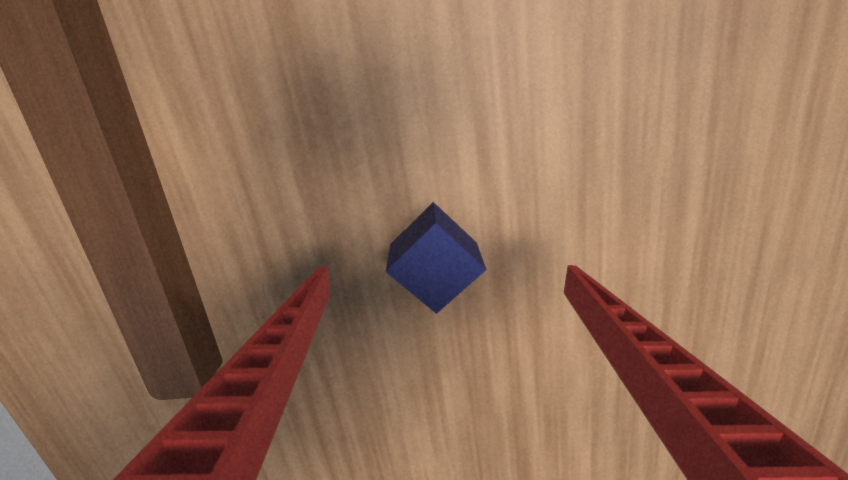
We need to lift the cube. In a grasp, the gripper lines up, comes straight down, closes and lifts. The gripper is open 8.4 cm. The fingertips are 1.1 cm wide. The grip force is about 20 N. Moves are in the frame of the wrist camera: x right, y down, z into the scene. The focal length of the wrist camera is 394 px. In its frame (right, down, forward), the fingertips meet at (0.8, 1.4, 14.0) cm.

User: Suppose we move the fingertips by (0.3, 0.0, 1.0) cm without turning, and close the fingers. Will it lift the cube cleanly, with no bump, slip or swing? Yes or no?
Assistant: No
